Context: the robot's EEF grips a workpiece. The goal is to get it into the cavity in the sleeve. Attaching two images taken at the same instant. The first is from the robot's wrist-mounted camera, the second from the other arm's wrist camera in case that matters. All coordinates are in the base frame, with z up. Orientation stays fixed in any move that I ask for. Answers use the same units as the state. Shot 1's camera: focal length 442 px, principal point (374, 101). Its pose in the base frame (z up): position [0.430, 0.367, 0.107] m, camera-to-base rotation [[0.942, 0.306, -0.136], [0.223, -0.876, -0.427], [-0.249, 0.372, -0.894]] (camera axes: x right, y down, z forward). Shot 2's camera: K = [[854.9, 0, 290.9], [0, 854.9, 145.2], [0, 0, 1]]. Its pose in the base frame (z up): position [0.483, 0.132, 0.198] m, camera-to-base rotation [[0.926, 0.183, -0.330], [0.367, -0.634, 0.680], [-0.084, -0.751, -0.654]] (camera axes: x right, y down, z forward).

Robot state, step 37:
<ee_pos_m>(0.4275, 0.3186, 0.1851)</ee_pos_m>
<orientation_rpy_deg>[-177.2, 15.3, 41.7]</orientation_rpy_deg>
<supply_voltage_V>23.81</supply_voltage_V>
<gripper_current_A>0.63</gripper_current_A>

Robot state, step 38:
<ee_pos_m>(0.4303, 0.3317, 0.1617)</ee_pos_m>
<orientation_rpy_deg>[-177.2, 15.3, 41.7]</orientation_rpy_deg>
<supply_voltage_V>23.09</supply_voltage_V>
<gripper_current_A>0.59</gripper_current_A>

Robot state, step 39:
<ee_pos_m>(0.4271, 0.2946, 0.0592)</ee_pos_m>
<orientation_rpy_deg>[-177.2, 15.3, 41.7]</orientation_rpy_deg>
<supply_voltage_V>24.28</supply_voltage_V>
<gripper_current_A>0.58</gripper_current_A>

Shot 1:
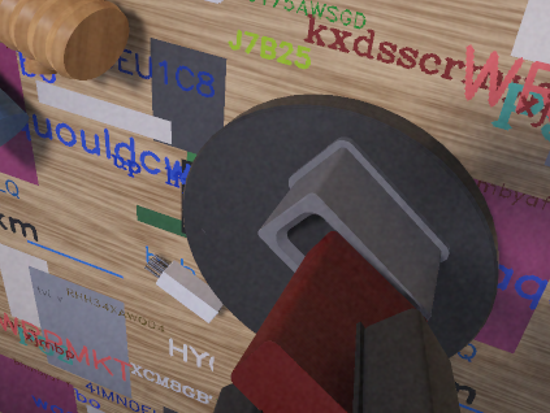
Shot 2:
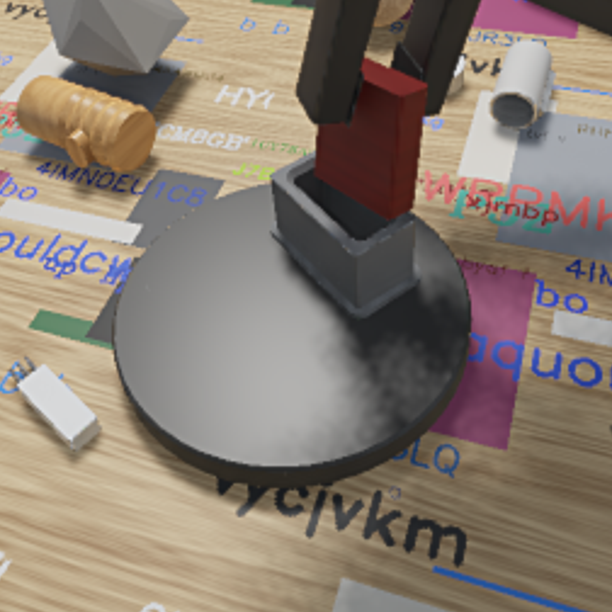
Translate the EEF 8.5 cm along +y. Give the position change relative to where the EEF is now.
(0.0000, 0.0850, 0.0000)
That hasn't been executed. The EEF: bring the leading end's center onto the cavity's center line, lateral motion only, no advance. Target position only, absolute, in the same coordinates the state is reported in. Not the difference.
(0.4209, 0.2932, 0.0592)
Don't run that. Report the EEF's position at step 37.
(0.4275, 0.3186, 0.1851)
